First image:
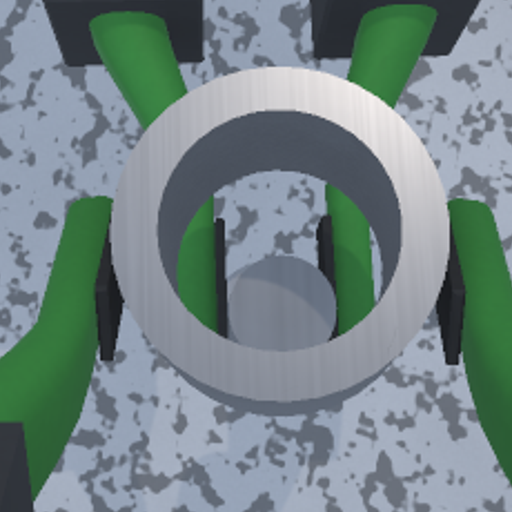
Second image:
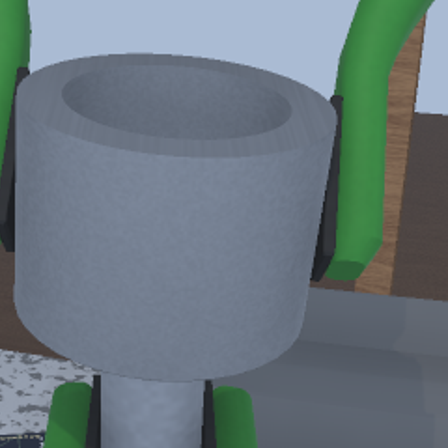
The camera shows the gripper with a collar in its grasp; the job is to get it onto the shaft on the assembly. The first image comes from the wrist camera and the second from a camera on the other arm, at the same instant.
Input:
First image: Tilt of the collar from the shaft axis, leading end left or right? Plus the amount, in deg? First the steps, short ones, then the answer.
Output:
Leading end at (279, 270)
10 mm back along its center line: (279, 249)
If it were straight, that would be at (285, 262)
The difference has a component of 6.5 px left
At about 11.63 px/mm, that's 6.5 / 11.63 = 0.6 mm
Its tail end leans asin(0.6 / 10) = 3° that way, so its leading end points right
Answer: Right, 3°

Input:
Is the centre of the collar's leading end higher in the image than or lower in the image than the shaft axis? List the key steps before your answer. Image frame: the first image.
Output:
Leading end at (279, 270), shaft at (282, 309)
Gap along the axis ≈ 3.1 mm
Pushed straight on, it lands at (277, 272)
Its miss has a component of 37.3 px up in the image
Scale that way ≈ 10.55 px/mm
Offset = 37.3 / 10.55 = 3.5 mm
Answer: Higher

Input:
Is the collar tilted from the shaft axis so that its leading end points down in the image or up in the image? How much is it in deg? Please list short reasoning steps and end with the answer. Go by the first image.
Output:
Leading end at (279, 270)
10 mm back along its center line: (279, 249)
If it were straight, that would be at (285, 262)
The difference has a component of 12.3 px up in the image
At about 11.72 px/mm, that's 12.3 / 11.72 = 1.0 mm
Its tail end leans asin(1.0 / 10) = 6° that way, so its leading end points down in the image
Answer: Down, 6°

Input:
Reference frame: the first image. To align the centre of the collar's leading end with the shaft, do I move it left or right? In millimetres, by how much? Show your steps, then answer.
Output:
Leading end at (279, 270), shaft at (282, 309)
Gap along the axis ≈ 3.1 mm
Pushed straight on, it lands at (277, 272)
Its miss has a component of 5.2 px left
Scale that way ≈ 10.4 px/mm
Offset = 5.2 / 10.4 = 0.5 mm
Answer: Right, 0.5 mm
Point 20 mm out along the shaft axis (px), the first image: (297, 300)
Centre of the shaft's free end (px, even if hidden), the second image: (154, 317)
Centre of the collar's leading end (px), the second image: (158, 303)
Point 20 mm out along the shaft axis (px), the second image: (159, 114)
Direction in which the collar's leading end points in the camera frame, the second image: [-0.07, 0.87, 0.49]
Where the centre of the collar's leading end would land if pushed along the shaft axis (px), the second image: (157, 333)
